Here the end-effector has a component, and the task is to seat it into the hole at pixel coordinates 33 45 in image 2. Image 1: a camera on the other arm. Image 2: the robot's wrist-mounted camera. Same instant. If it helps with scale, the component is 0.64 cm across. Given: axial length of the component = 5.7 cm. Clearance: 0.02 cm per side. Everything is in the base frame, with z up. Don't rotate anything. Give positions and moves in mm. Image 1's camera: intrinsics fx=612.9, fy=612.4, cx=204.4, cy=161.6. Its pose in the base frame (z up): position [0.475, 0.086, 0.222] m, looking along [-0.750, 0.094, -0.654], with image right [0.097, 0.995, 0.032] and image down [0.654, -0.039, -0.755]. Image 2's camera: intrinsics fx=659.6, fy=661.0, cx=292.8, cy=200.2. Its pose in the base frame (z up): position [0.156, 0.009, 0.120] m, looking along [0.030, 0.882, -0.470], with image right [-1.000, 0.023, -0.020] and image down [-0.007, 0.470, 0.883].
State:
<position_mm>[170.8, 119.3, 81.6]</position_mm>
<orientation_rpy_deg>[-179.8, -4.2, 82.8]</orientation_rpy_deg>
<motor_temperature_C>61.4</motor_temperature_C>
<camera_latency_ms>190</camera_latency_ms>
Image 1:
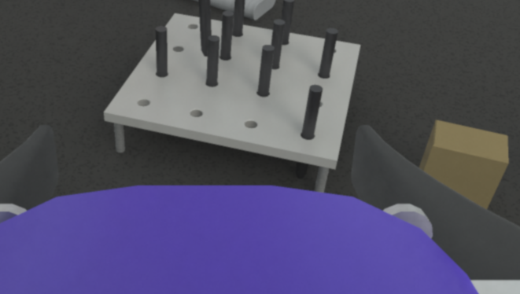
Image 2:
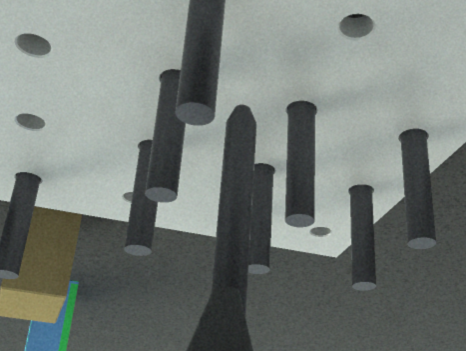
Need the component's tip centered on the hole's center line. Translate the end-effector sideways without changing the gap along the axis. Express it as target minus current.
[43.0, -9.5, 0.0]

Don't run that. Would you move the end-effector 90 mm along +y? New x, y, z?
[170.8, 209.3, 81.6]
